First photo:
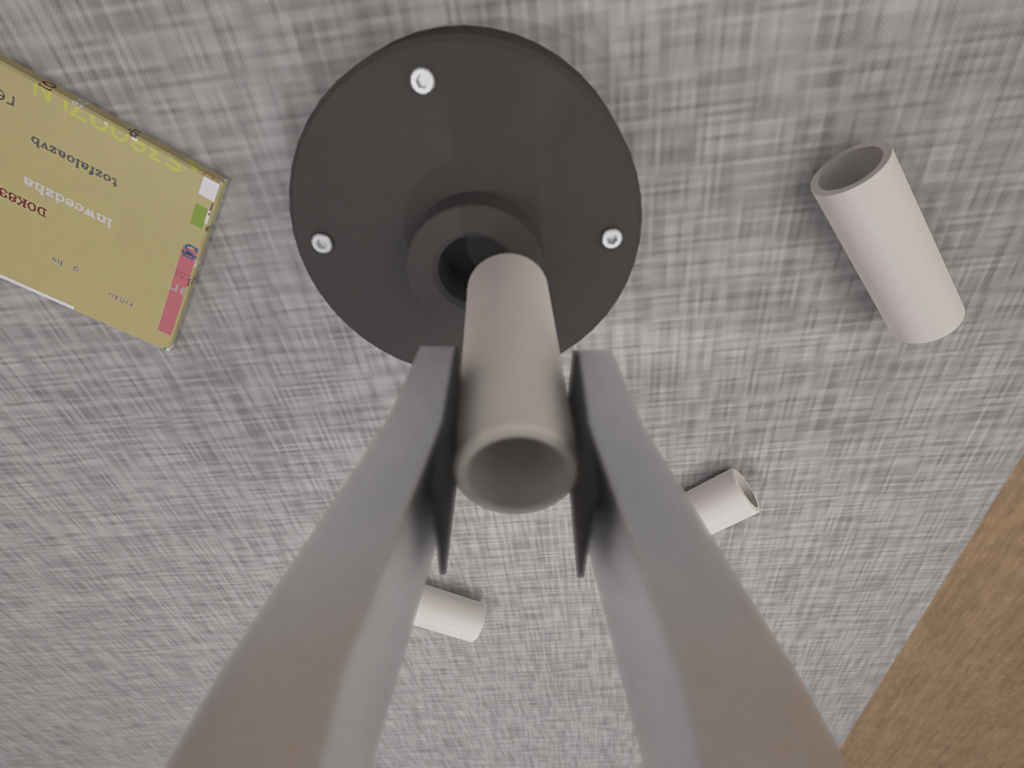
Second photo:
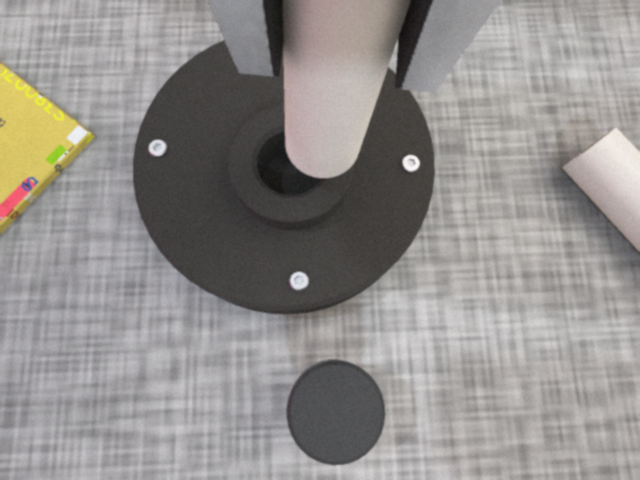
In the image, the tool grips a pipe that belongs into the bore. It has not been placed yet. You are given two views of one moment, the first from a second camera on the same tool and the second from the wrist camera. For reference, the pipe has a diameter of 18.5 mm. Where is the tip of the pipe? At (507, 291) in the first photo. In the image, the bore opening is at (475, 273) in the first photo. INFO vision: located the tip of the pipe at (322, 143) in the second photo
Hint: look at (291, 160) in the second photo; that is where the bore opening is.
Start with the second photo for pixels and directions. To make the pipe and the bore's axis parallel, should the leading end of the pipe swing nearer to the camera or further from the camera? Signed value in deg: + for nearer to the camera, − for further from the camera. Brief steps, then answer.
If it were straight, the pipe would be seen about 25° from end-on
It's seen about 27° from end-on
Its back end leans 27 - 25 = 2° further from the camera, so its leading end points nearer to the camera
=> -2
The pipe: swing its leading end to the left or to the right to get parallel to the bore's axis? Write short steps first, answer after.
Leading end at (322, 143)
30 mm back along its center line: (334, 69)
If it were straight, that would be at (327, 72)
The difference has a component of 7.4 px to the right
At about 5.45 px/mm, that's 7.4 / 5.45 = 1.4 mm
Its back end leans asin(1.4 / 30) = 3° that way, so its leading end points to the left
=> right
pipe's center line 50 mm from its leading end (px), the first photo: (515, 434)
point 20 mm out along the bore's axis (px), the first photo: (469, 315)
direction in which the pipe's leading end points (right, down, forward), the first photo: [-0.03, -0.59, 0.81]
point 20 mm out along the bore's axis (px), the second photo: (287, 125)
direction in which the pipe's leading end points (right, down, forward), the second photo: [-0.06, 0.25, 0.97]
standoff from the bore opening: 10.7 mm
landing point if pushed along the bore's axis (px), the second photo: (321, 160)
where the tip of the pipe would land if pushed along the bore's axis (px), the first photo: (508, 270)
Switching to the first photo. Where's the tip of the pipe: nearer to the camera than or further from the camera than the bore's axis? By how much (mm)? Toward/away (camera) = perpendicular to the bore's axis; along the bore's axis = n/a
nearer, 1.7 mm
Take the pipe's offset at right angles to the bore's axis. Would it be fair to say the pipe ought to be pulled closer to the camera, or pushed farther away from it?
pushed
